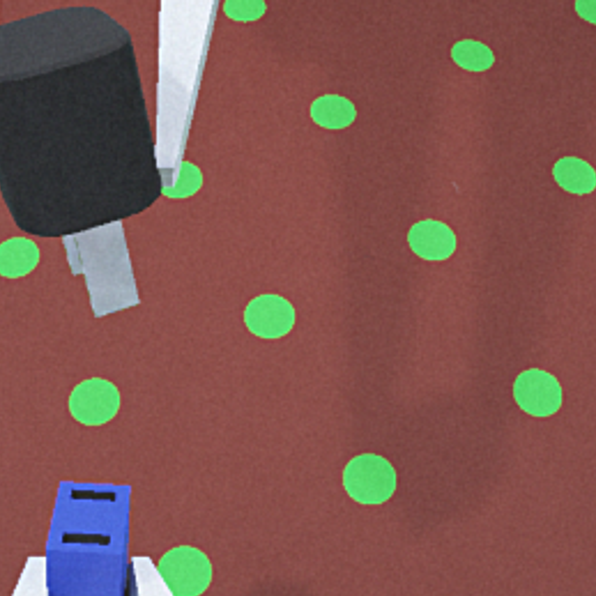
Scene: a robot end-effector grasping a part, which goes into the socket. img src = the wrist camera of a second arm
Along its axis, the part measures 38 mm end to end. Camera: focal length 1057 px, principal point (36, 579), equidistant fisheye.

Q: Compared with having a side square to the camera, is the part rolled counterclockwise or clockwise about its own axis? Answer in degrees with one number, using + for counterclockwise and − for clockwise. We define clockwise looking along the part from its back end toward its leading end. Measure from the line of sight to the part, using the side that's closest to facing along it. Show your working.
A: Across its leading end, its midline runs from (83, 295) to (125, 281)
Square to the camera, that would run from (83, 293) to (126, 283)
So it's rolled about 9° counterclockwise
=> 9
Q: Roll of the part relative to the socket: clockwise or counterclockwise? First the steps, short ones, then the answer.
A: Across its leading end, its midline runs from (83, 295) to (125, 281)
Matched to the socket, that would run from (83, 291) to (126, 285)
So it's rolled about 19° counterclockwise
=> counterclockwise
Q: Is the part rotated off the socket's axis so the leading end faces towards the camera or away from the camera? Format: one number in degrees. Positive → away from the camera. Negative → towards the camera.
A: 10
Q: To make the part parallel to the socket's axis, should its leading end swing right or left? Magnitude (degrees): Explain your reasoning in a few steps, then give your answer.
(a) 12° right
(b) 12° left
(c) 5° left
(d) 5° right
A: Leading end at (104, 288)
30 mm back along its center line: (56, 97)
If it were straight, that would be at (105, 82)
The difference has a component of 48.9 px left
At about 7.76 px/mm, that's 48.9 / 7.76 = 6.3 mm
Its back end leans asin(6.3 / 30) = 12° that way, so its leading end points right
=> b
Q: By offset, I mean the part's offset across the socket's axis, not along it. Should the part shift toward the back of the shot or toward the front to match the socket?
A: Toward the back
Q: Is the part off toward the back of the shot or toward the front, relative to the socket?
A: Toward the front
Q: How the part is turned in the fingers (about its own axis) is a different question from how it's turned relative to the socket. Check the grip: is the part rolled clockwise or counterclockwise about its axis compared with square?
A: counterclockwise
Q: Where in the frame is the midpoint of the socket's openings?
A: (89, 516)
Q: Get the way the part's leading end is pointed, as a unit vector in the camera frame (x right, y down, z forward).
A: [0.24, 0.66, 0.71]
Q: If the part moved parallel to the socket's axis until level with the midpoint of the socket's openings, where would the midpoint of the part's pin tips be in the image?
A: (101, 523)
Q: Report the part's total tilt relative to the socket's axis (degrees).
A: 16°
